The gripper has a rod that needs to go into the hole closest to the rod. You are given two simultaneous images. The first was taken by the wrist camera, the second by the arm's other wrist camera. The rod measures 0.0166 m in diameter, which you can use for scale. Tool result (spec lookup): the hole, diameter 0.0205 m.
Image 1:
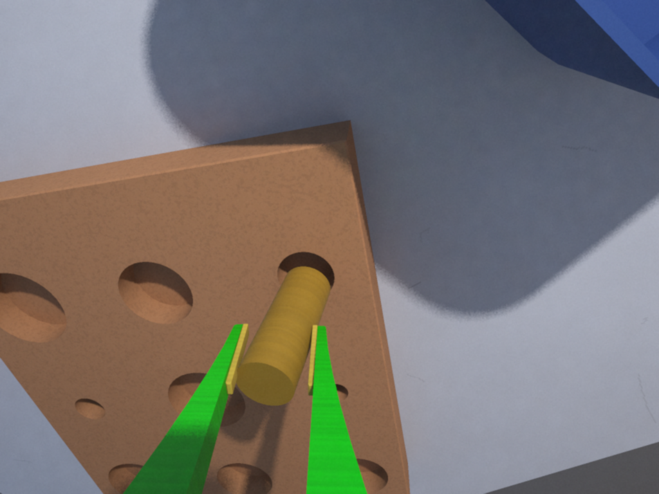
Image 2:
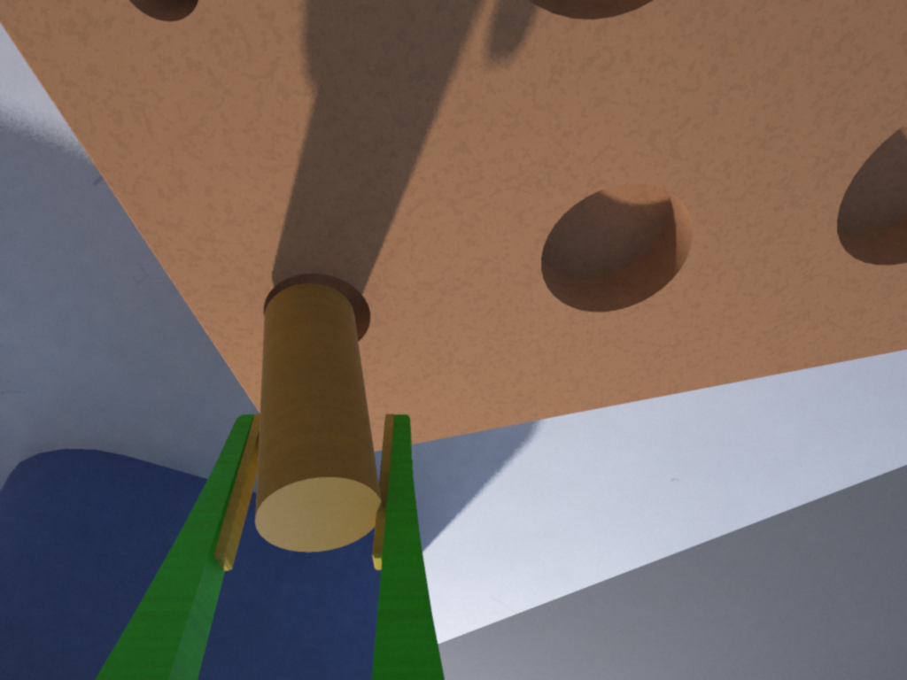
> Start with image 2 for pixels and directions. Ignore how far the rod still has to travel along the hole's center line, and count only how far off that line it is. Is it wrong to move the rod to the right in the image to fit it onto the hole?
No

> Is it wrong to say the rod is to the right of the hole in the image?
Yes

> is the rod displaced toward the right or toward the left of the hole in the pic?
toward the left

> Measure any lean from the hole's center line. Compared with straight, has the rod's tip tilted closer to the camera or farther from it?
Farther from the camera.

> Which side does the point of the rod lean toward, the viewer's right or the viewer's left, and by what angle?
The viewer's left, 6°

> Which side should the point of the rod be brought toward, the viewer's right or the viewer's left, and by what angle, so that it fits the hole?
The viewer's right, 6°

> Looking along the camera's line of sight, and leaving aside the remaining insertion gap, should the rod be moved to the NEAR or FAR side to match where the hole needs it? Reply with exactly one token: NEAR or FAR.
FAR

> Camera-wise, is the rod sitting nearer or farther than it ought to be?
nearer

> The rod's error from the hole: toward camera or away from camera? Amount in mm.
Toward camera, 1.5 mm.
